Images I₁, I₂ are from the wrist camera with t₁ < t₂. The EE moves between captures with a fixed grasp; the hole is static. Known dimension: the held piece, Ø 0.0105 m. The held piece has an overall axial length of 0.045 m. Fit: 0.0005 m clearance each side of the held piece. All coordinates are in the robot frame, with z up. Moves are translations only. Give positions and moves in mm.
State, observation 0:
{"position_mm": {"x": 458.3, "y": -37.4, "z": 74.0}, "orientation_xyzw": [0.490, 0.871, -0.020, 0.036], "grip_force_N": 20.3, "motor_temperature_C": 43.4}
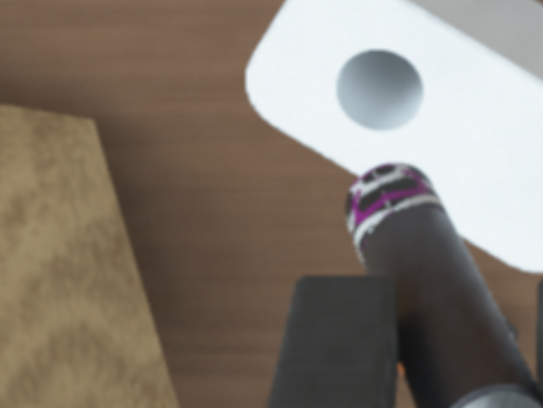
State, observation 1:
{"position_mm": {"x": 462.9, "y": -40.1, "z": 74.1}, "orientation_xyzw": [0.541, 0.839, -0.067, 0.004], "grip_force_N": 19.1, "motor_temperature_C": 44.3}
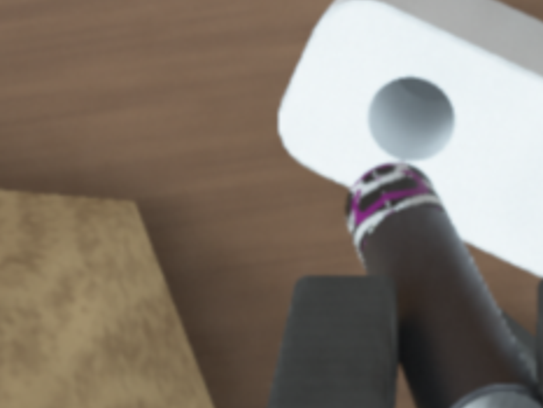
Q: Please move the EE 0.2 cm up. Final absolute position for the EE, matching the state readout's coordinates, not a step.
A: {"x": 462.9, "y": -40.1, "z": 76.1}
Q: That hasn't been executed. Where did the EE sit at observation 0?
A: {"x": 458.3, "y": -37.4, "z": 74.0}
